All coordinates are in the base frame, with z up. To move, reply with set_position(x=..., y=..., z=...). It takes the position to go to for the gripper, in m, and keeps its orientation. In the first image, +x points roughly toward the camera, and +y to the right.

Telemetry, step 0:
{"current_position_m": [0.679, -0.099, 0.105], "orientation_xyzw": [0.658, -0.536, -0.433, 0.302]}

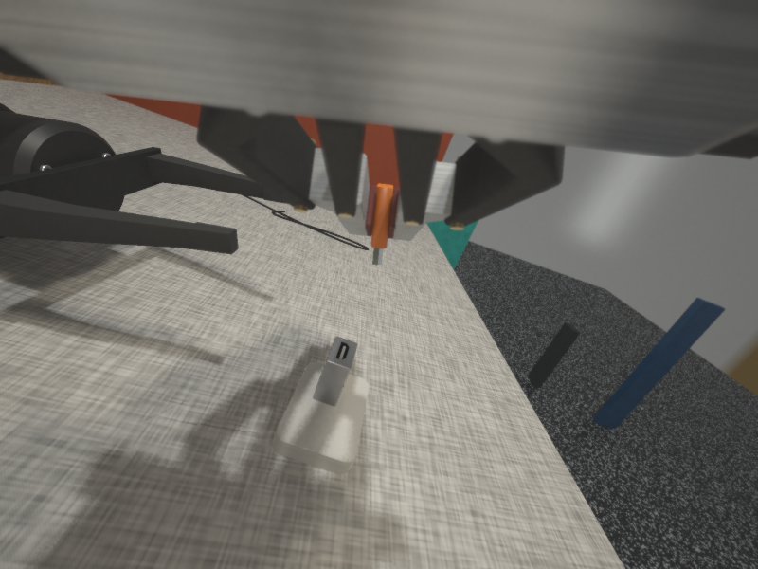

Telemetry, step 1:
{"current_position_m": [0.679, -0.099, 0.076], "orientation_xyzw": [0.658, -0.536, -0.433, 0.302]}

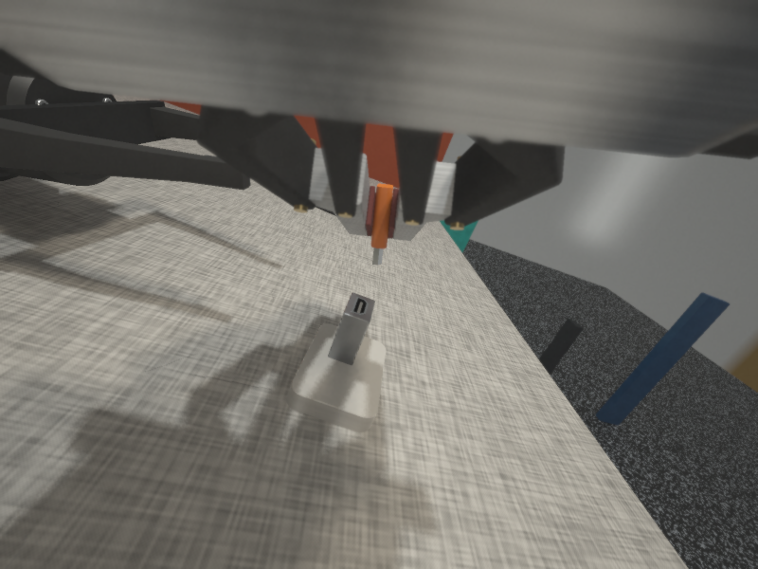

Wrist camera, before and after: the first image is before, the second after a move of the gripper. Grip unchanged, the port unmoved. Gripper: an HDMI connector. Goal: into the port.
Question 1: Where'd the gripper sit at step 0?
[0.679, -0.099, 0.105]

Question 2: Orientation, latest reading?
[0.658, -0.536, -0.433, 0.302]

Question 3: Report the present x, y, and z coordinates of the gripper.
[0.679, -0.099, 0.076]
